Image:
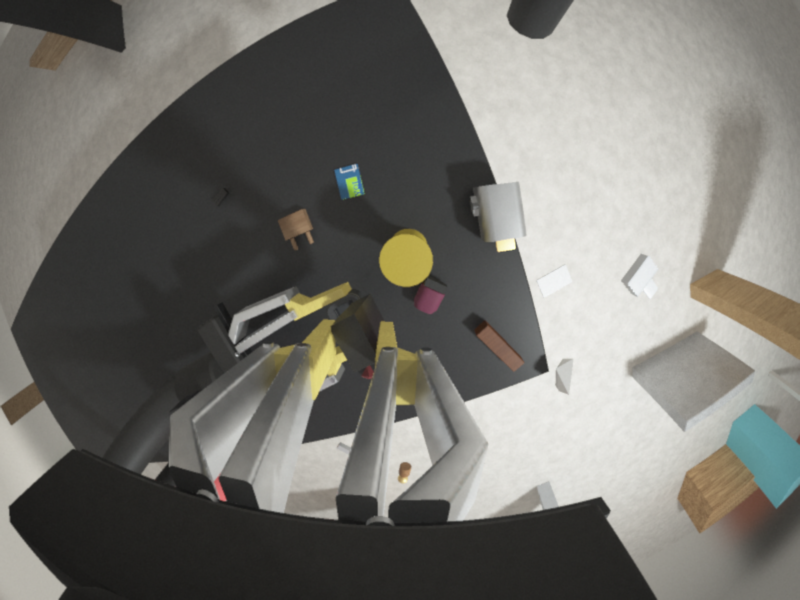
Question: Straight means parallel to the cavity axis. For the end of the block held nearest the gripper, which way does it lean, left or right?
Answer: left
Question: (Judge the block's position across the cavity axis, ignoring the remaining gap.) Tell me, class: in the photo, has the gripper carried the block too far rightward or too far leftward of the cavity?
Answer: It has carried it too far rightward.
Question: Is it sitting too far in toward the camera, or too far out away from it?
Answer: Too far in toward the camera
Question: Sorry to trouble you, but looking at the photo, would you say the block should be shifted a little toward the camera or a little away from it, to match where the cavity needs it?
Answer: away
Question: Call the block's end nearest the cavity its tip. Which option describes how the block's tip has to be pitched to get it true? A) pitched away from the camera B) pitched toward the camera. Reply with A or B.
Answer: B
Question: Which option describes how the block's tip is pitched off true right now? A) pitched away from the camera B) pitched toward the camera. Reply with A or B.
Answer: A
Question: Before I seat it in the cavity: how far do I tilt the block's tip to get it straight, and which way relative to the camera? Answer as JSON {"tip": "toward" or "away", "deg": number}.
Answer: {"tip": "toward", "deg": 4.3}
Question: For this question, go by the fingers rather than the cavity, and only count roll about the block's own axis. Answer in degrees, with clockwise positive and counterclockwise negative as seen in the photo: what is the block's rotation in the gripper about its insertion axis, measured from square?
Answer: -28.9°
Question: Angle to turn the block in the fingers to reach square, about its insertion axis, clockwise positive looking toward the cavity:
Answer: +28.9°
